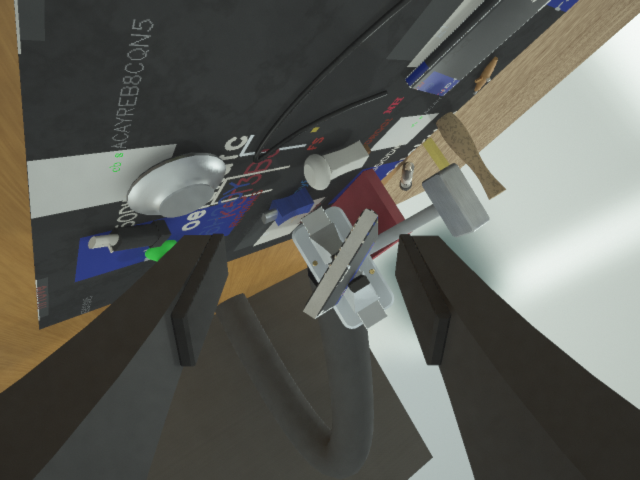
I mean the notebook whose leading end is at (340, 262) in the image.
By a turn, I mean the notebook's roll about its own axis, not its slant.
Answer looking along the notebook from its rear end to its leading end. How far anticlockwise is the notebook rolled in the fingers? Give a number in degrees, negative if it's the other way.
-28
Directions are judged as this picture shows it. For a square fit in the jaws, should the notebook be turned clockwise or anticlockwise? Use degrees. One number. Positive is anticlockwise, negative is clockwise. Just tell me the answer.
-28
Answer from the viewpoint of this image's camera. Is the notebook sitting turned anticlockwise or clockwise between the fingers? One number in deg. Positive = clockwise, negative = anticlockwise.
-28
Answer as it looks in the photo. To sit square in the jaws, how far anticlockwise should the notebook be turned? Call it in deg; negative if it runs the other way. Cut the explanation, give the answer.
-28
